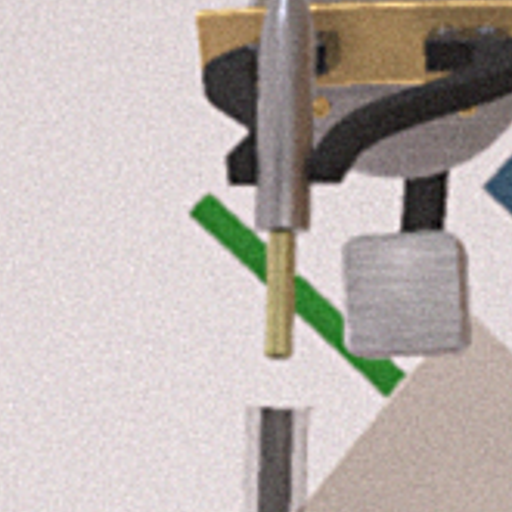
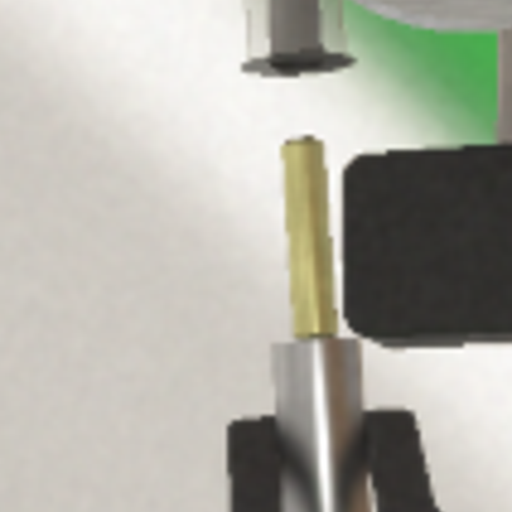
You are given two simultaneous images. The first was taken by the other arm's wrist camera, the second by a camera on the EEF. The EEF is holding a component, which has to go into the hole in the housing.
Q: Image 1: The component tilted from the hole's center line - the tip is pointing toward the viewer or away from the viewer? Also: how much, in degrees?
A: 0°
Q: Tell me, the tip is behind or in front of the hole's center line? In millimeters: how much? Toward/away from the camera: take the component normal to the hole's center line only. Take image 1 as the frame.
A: 0.2 mm in front
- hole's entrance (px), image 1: [277, 407]
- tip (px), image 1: [278, 359]
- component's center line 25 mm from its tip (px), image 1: [283, 181]
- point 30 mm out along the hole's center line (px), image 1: [283, 193]
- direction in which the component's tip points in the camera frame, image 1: [-0.03, 1.00, 0.07]
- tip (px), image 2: [302, 138]
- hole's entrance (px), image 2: [297, 64]
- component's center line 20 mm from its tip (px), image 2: [317, 364]
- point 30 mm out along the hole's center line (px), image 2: [319, 402]
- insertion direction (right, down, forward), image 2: [-0.06, -1.00, 0.04]
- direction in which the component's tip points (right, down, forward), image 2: [-0.07, -1.00, 0.04]
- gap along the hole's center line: 6.7 mm
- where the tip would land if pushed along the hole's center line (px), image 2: [297, 64]
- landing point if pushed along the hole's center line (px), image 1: [276, 407]
